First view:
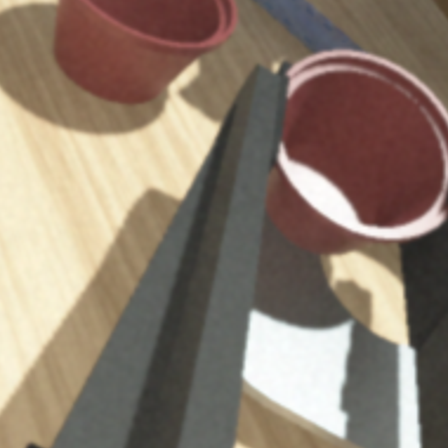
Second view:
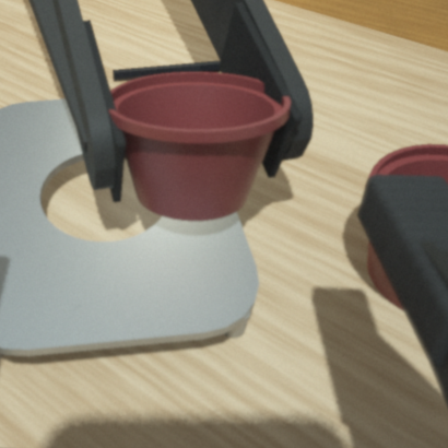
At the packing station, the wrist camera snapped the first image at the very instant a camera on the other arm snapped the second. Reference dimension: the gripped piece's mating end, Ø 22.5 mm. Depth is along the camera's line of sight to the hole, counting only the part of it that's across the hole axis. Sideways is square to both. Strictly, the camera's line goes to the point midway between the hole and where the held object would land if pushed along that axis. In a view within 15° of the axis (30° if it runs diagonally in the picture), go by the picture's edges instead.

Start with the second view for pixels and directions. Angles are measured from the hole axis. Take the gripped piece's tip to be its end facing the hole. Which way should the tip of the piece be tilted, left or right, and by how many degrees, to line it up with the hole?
Left, 2.5 degrees
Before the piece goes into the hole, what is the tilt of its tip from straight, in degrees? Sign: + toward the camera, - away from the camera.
+16.3°
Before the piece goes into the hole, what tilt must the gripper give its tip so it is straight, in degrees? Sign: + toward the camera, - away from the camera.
-16.3°
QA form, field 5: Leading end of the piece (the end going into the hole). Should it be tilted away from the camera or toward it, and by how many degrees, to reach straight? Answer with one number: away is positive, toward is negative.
16.3°
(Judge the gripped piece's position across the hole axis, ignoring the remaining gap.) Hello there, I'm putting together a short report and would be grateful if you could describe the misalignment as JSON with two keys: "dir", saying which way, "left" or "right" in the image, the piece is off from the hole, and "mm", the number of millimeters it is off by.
{"dir": "right", "mm": 18}
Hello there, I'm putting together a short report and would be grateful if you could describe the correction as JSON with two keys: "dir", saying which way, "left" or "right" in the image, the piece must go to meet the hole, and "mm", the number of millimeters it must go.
{"dir": "left", "mm": 18}
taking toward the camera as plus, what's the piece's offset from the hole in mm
+2 mm
